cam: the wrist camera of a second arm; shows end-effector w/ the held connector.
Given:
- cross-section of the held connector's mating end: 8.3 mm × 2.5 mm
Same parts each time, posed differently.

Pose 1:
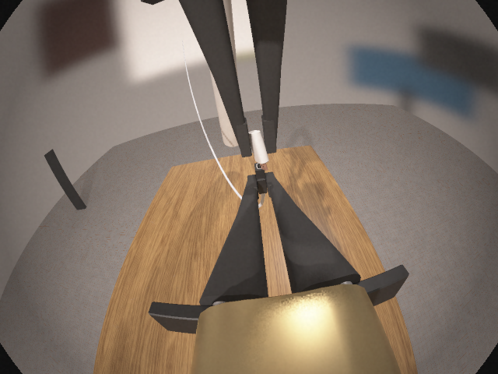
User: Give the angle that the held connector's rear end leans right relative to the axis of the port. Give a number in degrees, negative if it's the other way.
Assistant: -8
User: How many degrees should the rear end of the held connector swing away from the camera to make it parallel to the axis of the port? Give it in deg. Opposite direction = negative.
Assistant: -4
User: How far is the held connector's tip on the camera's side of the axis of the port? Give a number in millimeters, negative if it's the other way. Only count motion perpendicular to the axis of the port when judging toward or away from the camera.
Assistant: +8
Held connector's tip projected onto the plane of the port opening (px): [264, 170]

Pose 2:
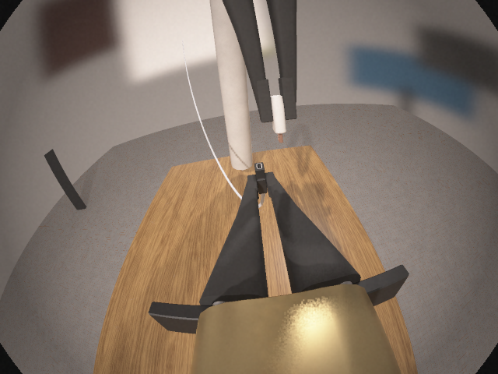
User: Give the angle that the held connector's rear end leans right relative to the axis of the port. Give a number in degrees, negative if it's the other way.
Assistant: 0
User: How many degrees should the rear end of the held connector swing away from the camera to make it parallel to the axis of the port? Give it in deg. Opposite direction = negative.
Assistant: 0
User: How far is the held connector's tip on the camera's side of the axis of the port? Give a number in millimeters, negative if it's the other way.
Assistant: +16
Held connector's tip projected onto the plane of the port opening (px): [282, 173]

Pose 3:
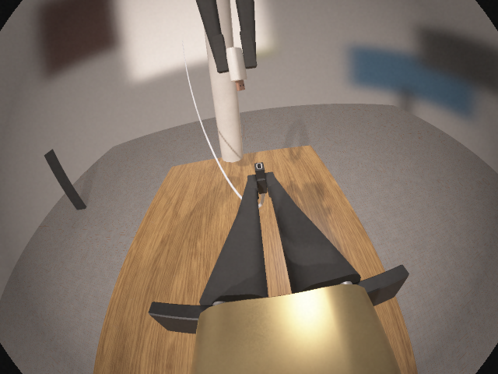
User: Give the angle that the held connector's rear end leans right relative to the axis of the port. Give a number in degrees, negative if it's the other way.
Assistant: 0
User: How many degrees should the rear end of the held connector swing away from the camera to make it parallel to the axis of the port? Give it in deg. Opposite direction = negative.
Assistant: -1
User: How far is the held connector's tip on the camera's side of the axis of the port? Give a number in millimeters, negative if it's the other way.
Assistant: +4
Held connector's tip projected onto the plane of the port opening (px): [254, 169]

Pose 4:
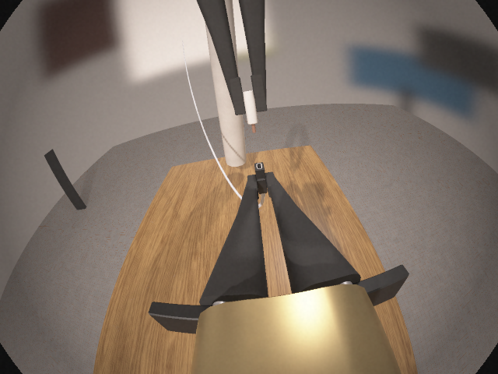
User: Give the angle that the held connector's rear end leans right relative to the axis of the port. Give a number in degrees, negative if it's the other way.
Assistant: 0
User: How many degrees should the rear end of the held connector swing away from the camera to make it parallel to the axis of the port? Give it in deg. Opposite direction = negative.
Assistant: 0
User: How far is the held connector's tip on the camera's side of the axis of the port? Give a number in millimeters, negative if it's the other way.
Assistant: 0
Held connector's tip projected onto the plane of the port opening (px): [259, 165]

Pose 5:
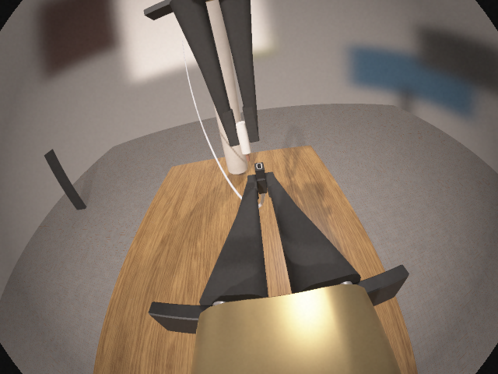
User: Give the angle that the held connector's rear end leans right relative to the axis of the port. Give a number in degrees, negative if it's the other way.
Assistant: -3
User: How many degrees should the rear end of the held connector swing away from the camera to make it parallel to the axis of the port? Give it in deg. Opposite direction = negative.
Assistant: 0
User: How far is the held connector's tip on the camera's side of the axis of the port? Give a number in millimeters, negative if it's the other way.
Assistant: 0
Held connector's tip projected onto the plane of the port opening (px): [249, 167]

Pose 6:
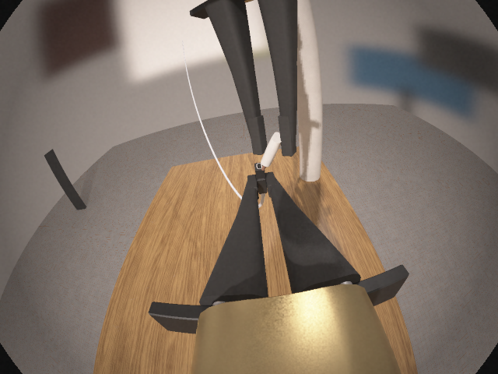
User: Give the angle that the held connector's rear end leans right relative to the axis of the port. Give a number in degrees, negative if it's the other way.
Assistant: +22
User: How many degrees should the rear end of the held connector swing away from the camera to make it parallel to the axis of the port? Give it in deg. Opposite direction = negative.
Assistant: +22
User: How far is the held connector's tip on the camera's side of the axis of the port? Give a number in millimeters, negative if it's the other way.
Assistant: +8
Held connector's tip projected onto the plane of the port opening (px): [264, 170]

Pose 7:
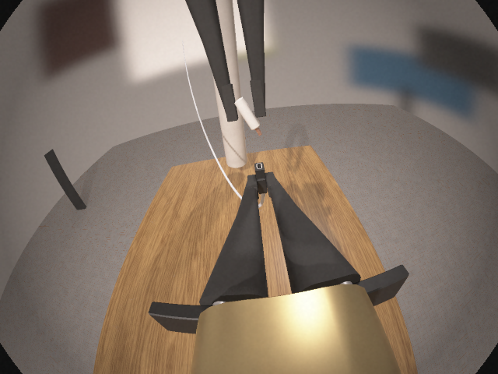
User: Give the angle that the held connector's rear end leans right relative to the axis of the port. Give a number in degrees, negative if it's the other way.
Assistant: -23
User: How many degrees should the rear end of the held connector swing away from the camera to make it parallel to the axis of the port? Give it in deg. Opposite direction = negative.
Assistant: +3
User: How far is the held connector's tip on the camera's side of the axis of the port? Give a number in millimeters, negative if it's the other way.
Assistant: 0
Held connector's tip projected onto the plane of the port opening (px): [264, 165]

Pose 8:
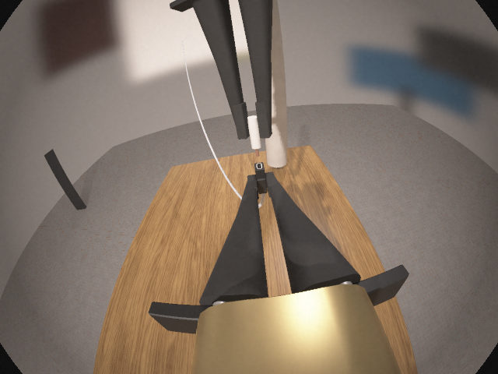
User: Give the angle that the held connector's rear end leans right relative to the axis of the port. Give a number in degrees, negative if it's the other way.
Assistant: 0
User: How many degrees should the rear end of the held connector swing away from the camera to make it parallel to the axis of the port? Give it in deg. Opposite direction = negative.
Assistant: 0
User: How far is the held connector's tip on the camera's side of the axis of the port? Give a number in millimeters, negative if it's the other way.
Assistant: 0
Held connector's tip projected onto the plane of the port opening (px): [259, 165]
